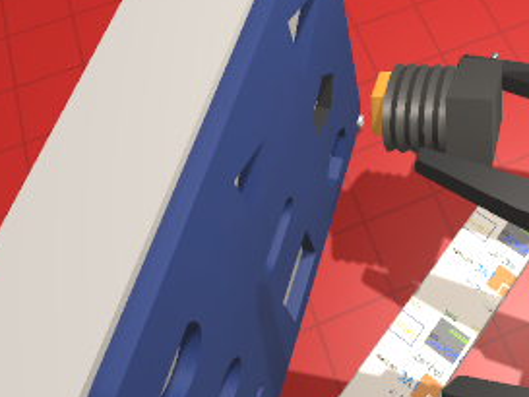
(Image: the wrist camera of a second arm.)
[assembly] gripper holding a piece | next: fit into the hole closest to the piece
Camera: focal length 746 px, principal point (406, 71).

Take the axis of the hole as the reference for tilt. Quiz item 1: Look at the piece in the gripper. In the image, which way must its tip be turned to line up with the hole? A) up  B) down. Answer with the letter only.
A
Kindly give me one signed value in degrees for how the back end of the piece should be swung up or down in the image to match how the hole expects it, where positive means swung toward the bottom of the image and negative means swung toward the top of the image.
+8°
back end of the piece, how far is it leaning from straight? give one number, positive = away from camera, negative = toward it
-4°
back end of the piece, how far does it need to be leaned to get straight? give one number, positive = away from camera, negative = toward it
+4°
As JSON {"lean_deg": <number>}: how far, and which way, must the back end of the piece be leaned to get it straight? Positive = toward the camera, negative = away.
{"lean_deg": -4}
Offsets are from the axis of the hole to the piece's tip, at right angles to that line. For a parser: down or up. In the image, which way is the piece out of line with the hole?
up
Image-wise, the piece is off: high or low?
High
